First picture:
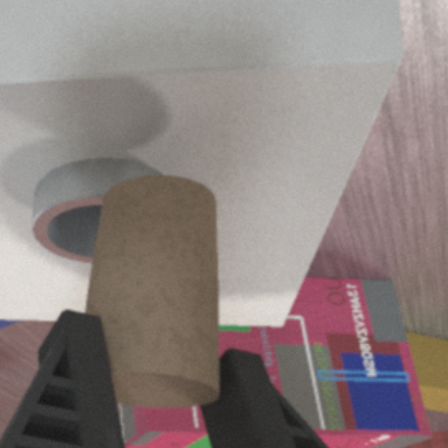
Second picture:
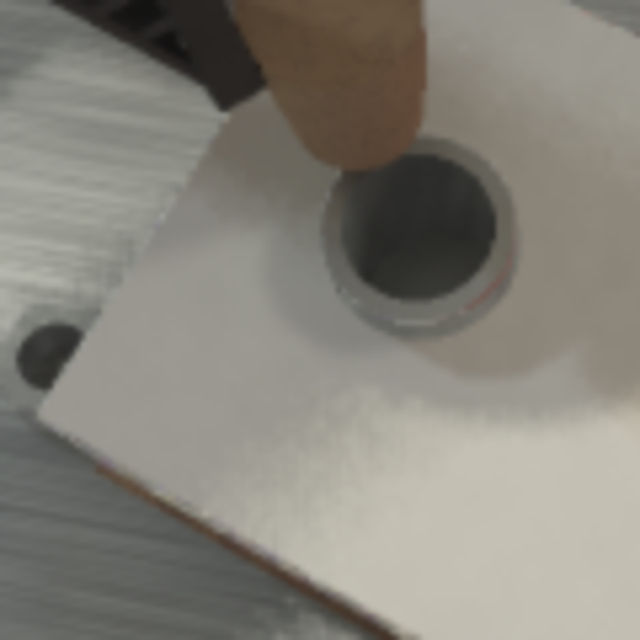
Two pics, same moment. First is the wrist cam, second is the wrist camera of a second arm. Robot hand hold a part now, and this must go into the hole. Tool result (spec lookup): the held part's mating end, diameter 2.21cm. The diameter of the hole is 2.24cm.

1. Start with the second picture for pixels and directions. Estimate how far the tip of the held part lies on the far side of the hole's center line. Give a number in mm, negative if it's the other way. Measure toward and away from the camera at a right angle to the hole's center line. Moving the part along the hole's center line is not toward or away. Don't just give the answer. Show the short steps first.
The second picture: tip at (357, 106), hole at (417, 226)
The first picture: tip at (158, 202), hole at (101, 233)
Let g be the gap along the axis, d the offset away from the second picture's camera, and s the offset to the right in the second picture
s ≈ -3.7 mm
In the second picture it looks 19.1 mm out along the axis: 0.35 g + 0.94 d + 0.02 s = 19.1
In the first picture it looks -5.8 mm out along the axis: 0.88 g - 0.37 d + 0.31 s = -5.8
Solving: g = 2.8 mm, d = 19.3 mm
Answer: 19.3
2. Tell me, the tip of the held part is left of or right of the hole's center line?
left
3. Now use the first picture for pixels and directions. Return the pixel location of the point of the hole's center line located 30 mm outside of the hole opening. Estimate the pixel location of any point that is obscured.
(92, 371)
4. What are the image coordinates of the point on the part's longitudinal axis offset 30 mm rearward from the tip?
(147, 361)
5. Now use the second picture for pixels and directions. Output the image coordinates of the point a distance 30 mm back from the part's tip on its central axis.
(333, 19)
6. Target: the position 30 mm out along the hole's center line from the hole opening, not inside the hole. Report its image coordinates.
(396, 144)
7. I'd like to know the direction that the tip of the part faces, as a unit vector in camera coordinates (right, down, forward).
[0.05, 0.23, 0.97]
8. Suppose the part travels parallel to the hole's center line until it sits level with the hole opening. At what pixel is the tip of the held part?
(359, 114)
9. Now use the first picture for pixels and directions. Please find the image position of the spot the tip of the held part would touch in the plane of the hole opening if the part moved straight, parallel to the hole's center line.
(159, 189)
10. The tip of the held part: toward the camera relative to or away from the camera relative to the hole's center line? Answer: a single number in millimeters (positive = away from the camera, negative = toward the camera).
-16.8
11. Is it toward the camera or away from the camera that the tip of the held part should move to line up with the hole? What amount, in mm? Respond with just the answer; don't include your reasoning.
away, 16.8 mm
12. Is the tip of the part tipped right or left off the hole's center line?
right
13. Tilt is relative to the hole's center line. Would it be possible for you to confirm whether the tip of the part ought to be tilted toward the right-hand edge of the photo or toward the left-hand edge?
It ought to be tilted toward the left-hand edge.
